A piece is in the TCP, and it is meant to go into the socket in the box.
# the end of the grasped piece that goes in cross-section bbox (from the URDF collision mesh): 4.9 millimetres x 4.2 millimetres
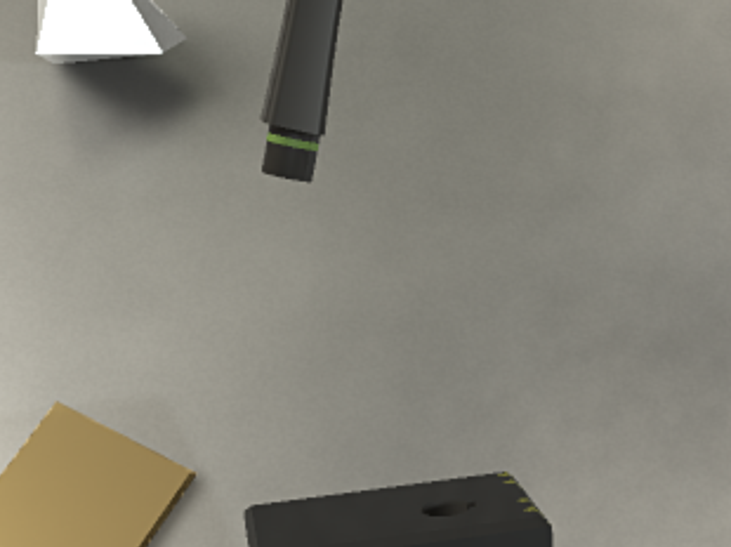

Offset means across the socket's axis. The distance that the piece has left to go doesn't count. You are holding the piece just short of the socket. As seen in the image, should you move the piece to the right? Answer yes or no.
Yes
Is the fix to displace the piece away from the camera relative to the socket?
No
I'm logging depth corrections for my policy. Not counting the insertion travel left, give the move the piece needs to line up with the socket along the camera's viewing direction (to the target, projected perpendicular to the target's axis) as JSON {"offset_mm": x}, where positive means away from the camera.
{"offset_mm": -14.6}
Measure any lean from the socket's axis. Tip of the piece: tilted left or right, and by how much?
Left by 17.1°
